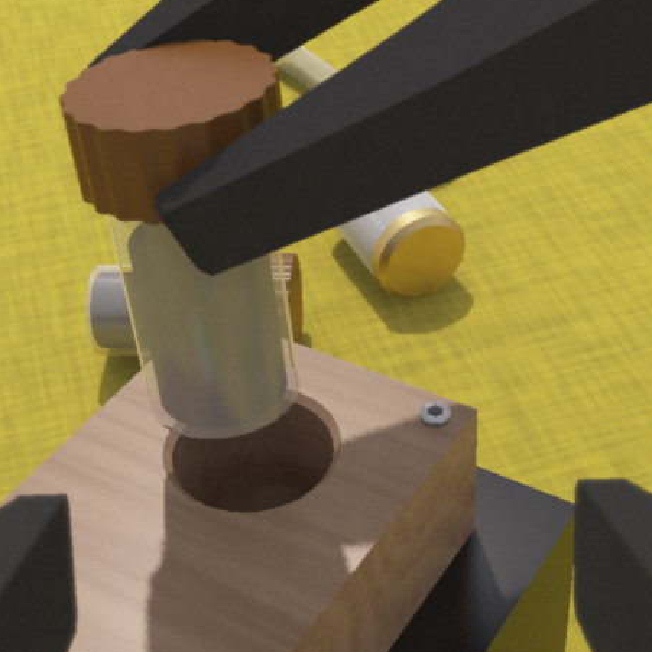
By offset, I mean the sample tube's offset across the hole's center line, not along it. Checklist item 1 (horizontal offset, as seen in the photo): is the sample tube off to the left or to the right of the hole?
Left
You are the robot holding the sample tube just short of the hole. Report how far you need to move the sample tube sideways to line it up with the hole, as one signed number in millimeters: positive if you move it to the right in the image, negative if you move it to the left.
+3 mm
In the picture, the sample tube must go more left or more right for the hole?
More right
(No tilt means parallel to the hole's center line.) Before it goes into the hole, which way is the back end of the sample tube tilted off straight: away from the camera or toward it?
The back end is tilted 6° away from the camera.
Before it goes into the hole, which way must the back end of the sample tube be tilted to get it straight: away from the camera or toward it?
The back end must be tilted 6° toward the camera.
